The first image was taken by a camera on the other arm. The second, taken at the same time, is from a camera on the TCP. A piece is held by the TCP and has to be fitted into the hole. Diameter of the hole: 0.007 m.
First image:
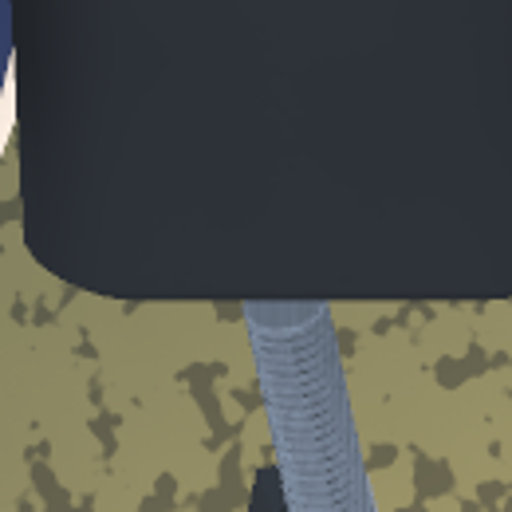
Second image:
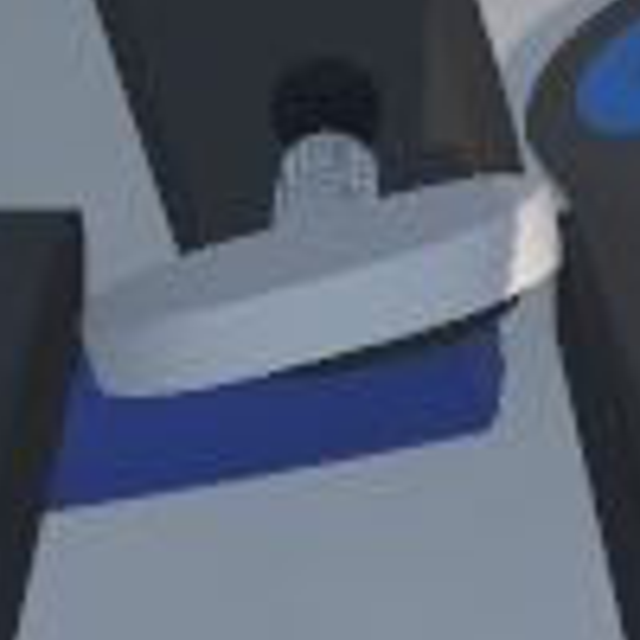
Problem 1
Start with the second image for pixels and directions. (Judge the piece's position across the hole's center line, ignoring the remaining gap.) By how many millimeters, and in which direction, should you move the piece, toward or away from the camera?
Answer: 1.9 mm toward the camera

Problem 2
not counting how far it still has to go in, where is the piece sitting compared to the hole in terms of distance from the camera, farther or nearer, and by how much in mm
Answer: farther, 1.9 mm

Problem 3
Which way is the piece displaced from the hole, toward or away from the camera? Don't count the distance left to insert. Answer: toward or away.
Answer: away

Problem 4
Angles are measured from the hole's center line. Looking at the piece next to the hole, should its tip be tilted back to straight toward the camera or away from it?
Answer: Its tip should be tilted back toward the camera.

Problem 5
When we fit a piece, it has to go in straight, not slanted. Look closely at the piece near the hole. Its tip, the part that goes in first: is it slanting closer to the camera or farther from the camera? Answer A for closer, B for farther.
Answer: B

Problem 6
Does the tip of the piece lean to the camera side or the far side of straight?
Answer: It leans to the far side, by 10°.
